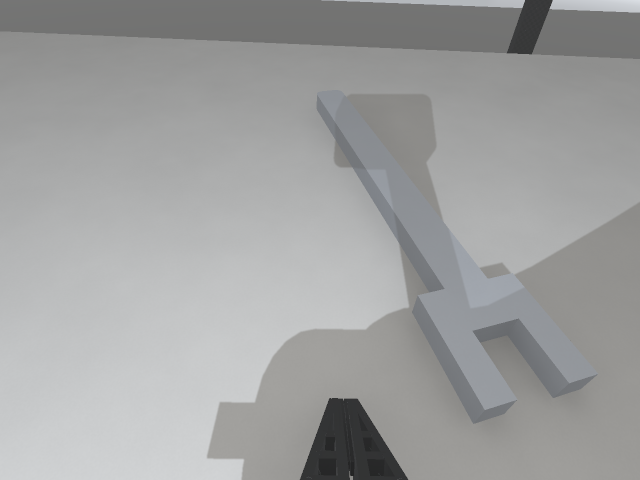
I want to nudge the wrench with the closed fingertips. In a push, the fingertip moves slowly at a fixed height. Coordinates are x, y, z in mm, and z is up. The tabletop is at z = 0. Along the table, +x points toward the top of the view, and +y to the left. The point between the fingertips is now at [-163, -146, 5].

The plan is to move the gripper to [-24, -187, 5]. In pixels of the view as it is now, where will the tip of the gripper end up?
[401, 174]

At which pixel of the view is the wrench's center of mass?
[399, 201]

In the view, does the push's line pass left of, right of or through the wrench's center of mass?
Through it

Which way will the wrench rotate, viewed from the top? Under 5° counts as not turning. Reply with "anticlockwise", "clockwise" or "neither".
neither

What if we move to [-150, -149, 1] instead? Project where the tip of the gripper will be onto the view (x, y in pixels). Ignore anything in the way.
[349, 372]
